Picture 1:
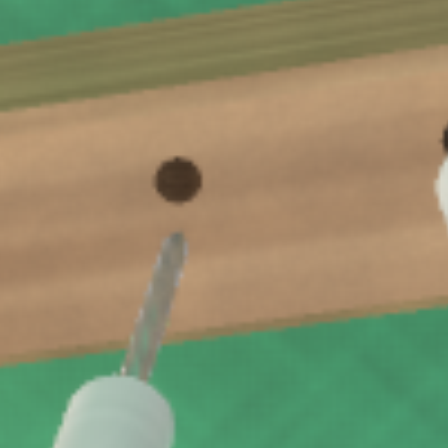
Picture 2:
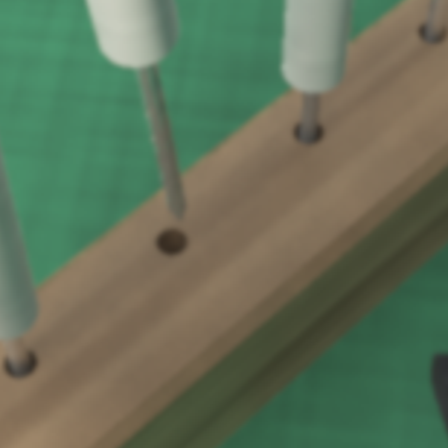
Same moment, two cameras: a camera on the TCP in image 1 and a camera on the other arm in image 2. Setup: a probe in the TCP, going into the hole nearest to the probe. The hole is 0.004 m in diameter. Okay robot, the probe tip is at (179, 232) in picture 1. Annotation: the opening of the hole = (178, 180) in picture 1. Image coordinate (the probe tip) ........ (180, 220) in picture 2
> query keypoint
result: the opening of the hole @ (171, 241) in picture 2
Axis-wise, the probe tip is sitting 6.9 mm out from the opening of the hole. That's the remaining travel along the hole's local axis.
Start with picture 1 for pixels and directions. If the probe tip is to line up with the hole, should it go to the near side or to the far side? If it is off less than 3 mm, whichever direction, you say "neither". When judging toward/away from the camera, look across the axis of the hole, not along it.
neither
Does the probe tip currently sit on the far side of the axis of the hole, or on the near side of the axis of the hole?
far side
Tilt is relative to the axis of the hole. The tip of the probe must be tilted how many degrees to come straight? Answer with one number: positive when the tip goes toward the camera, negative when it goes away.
-2°
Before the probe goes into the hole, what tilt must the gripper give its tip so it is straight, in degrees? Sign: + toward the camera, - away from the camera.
-2°
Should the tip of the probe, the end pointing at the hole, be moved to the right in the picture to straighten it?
No
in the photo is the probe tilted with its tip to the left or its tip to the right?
right
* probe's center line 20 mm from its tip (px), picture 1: (148, 334)
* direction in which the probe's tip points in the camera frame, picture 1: [0.18, -0.51, 0.84]
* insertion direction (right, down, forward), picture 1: [0.06, -0.48, 0.87]
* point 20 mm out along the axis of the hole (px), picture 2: (164, 136)
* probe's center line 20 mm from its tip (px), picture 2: (159, 123)
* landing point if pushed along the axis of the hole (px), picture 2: (182, 253)
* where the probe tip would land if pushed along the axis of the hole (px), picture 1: (179, 205)
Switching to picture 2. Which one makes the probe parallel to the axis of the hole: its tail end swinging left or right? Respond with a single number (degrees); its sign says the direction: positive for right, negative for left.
5
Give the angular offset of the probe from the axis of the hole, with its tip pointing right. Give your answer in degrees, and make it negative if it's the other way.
5
